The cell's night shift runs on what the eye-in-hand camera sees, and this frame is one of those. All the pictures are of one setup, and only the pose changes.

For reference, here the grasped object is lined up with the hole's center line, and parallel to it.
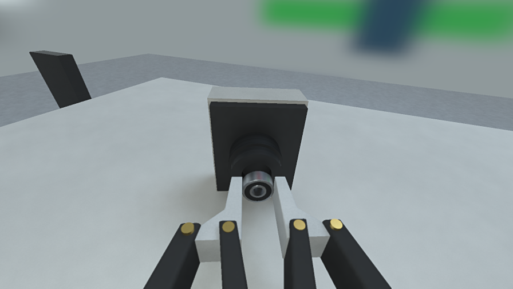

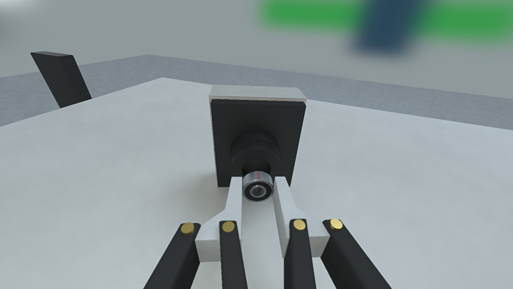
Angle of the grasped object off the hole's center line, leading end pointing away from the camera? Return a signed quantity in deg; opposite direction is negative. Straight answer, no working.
0
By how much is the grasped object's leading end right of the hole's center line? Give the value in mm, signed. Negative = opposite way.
0
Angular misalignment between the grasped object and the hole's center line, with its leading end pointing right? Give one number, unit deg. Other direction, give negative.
0
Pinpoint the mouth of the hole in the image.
[256, 170]

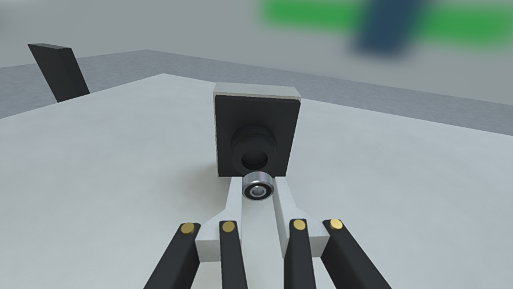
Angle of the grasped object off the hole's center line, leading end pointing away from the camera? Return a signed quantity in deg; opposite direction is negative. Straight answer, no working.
-6
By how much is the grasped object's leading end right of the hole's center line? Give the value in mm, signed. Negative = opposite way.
0
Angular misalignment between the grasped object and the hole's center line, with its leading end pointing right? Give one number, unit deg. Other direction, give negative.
0
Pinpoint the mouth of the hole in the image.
[254, 160]

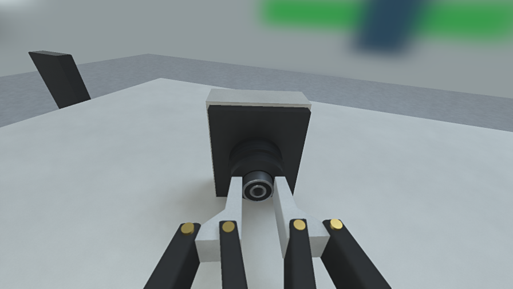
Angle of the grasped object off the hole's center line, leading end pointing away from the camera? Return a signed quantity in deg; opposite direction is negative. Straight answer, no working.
0
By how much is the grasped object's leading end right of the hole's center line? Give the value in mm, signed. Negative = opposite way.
0
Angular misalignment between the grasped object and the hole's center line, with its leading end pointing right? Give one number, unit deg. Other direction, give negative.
0
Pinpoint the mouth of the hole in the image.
[257, 182]

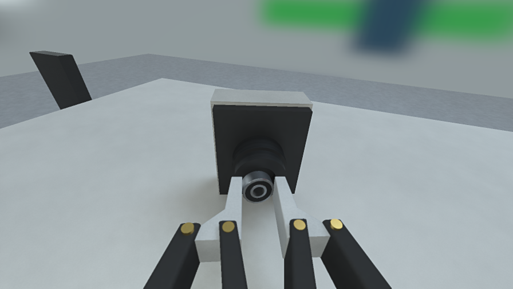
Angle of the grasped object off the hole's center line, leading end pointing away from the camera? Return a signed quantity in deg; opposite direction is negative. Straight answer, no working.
4
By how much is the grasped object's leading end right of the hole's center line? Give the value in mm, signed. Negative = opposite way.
-3
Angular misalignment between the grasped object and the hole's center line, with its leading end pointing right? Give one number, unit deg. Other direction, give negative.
-8
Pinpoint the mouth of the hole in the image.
[260, 179]

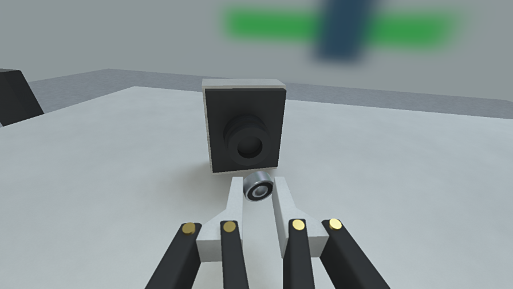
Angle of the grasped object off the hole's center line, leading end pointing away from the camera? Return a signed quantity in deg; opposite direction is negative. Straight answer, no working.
-10
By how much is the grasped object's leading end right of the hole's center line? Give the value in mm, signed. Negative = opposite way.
-4
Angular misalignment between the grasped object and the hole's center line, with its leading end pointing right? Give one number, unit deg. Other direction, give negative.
-5
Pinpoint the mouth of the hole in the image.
[250, 147]

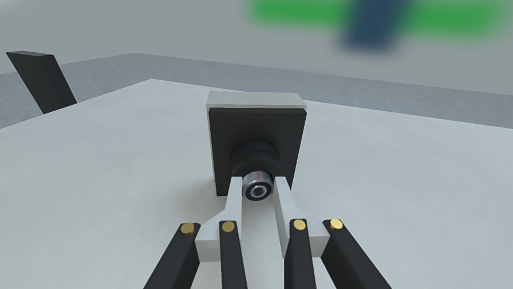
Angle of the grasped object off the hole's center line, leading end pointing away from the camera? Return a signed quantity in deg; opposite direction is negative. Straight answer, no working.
-1
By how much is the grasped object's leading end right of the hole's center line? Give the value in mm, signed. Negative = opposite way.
-1
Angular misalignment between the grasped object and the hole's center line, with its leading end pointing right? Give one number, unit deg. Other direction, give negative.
-6
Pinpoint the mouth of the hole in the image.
[258, 180]

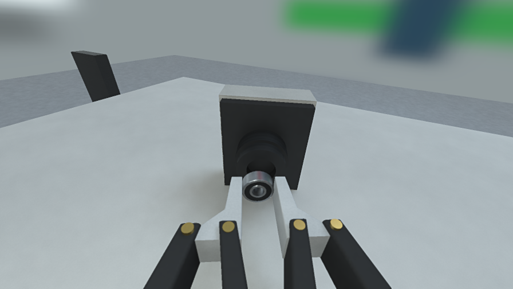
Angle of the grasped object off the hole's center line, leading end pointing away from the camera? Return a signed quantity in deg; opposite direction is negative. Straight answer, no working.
0
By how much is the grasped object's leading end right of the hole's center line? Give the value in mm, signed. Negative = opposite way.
-2
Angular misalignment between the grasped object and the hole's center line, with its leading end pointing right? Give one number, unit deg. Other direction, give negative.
-6
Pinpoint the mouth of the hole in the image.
[261, 170]
